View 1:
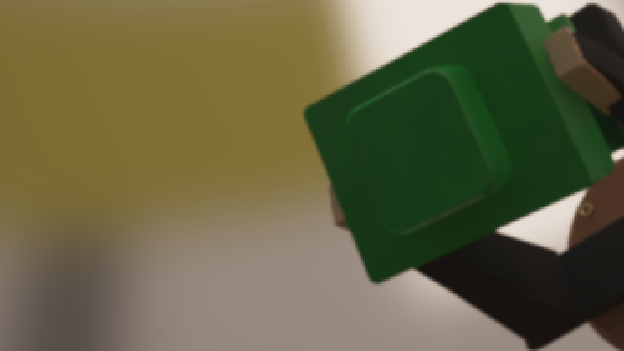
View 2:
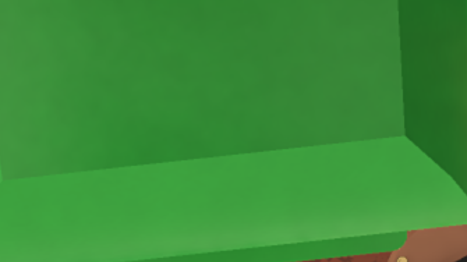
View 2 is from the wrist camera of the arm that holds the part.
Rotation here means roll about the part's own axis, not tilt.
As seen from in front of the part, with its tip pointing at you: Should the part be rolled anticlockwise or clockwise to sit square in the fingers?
anticlockwise
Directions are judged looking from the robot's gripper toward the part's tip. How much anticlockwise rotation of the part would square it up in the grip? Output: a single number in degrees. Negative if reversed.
-6.2
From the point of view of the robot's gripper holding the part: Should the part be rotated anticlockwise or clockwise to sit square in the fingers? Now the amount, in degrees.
6.2° clockwise
